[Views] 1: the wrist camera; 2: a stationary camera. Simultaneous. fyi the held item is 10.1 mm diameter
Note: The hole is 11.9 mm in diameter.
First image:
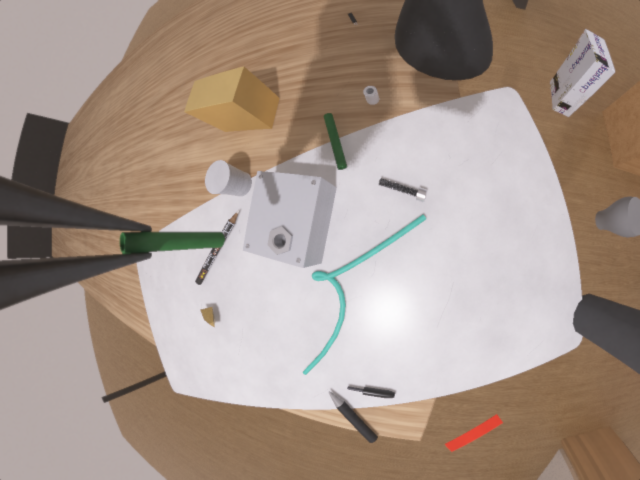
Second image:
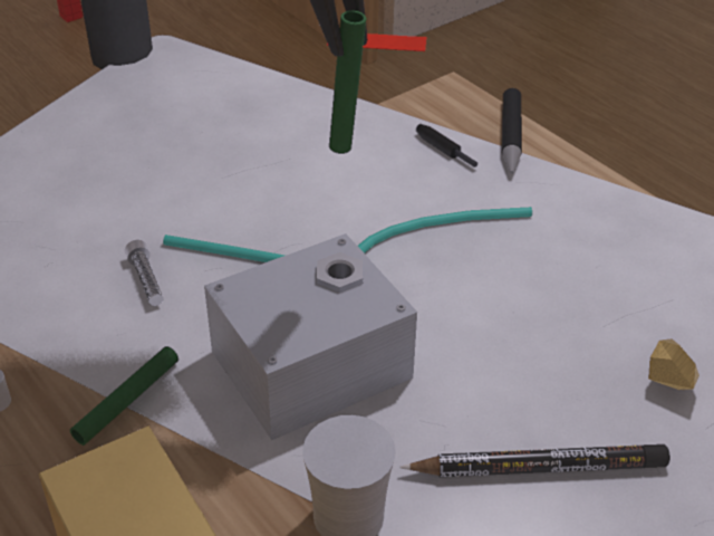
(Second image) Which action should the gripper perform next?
Tilt the held item's tail end 5° left and 3° farther from the camera, pivoting on its tip. Shift the held item 2 mm farther from the camera. Then slide it straight in.
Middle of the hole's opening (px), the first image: [278, 240]
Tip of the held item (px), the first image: [219, 239]
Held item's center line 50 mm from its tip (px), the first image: [146, 242]
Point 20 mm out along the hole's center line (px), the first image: [266, 240]
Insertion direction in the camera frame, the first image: [0.36, 0.00, 0.93]
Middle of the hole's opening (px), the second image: [339, 269]
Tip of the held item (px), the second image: [340, 146]
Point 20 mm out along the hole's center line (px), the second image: [339, 236]
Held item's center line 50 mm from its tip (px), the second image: [350, 47]
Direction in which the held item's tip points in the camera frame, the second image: [-0.09, 0.71, 0.70]
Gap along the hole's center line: 72 mm
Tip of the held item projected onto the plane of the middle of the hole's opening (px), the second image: [340, 271]
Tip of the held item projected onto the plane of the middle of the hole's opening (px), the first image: [277, 239]

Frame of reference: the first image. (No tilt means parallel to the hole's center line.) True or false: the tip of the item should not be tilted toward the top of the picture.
True

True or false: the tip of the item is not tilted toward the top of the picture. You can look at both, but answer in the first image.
False
